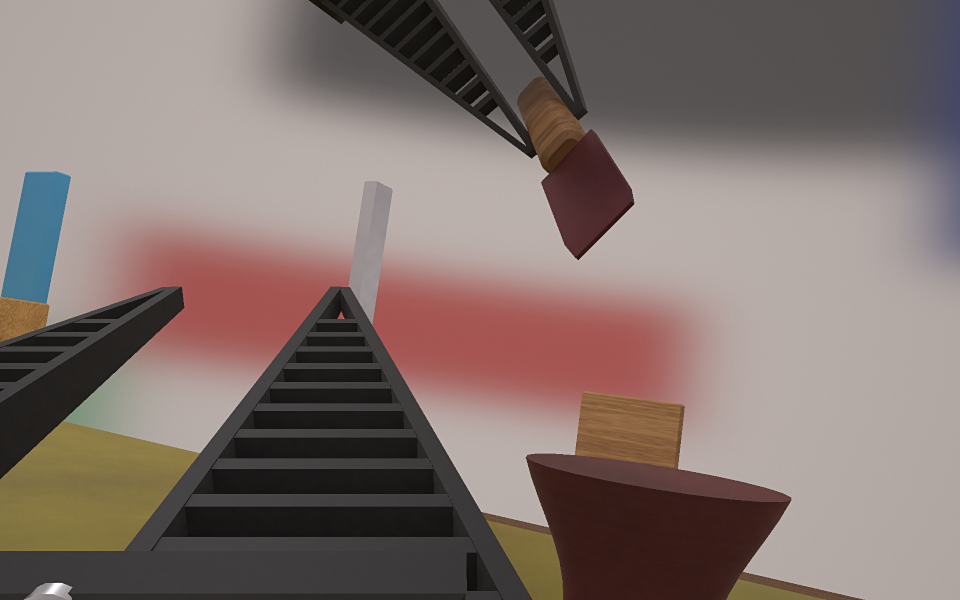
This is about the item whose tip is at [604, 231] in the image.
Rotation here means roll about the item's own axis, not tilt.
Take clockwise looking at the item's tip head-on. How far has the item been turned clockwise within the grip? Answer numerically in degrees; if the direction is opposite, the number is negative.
-8
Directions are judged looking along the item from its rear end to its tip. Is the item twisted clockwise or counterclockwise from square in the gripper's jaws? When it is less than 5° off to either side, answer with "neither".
Clockwise
